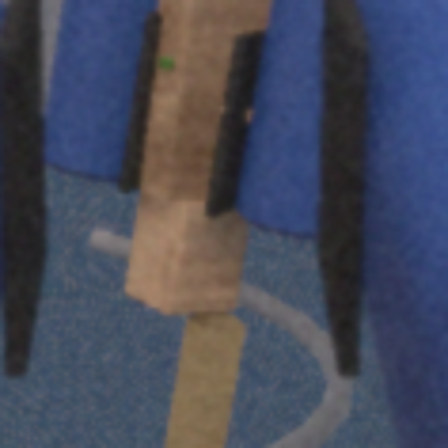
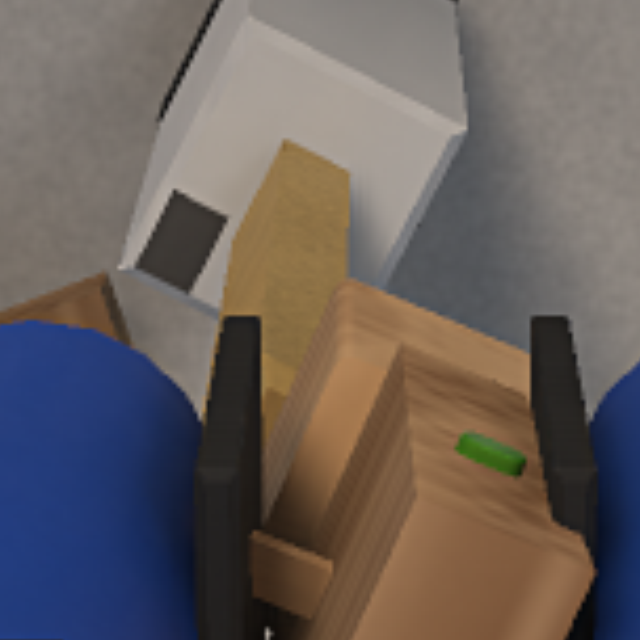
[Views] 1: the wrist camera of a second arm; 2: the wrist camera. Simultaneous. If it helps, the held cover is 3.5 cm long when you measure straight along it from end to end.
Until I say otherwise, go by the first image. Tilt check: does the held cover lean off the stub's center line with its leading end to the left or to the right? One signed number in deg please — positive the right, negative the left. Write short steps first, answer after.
Leading end at [180, 302]
30 mm back along its center line: [224, 22]
If it were straight, that would be at [227, 23]
The difference has a component of 3.2 px to the left
At about 9.8 px/mm, that's 3.2 / 9.8 = 0.3 mm
Its back end leans asin(0.3 / 30) = 1° that way, so its leading end points to the right
So: 1
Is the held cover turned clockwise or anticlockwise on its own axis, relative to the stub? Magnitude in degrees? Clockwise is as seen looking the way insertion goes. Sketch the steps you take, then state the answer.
Across its leading end, its midline runs from [144, 305] to [214, 298]
Matched to the stub, that would run from [143, 304] to [216, 299]
So it's rolled about 4° anticlockwise
So: 4° anticlockwise
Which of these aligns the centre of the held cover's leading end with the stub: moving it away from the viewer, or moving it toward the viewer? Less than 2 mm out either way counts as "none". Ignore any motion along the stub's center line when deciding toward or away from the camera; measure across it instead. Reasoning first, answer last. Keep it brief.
The first image: leading end at [180, 302], stub at [217, 314]
The second image: leading end at [386, 435], stub at [265, 441]
Let g be the gap along the axis, d the offset away from the first image's camera, and s the offset to the right in the first image
s ≈ -4.1 mm
In the first image it looks 0.6 mm out along the axis: 0.96 g + 0.29 d = 0.6
In the second image it looks -0.7 mm out along the axis: 0.26 g + 0.84 d + 0.48 s = -0.7
Solving: g = 0.2 mm, d = 1.5 mm
So: none
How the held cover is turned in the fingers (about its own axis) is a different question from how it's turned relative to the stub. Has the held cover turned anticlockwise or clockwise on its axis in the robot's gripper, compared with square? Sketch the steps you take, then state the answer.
Across its leading end, its midline runs from [144, 305] to [214, 298]
Square in the fingers, that would run from [159, 310] to [200, 293]
So it's rolled about 24° clockwise
So: clockwise
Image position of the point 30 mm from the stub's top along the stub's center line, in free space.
[266, 34]
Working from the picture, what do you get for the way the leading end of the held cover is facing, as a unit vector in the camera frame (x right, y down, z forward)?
[-0.15, 0.97, 0.21]
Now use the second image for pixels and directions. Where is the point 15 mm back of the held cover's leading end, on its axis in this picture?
[391, 556]
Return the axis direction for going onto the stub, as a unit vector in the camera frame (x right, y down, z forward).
[0.00, -0.32, 0.95]
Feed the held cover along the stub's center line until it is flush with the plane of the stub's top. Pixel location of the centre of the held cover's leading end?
[386, 434]
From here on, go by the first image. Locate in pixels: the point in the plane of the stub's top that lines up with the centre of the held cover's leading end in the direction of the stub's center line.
[180, 303]
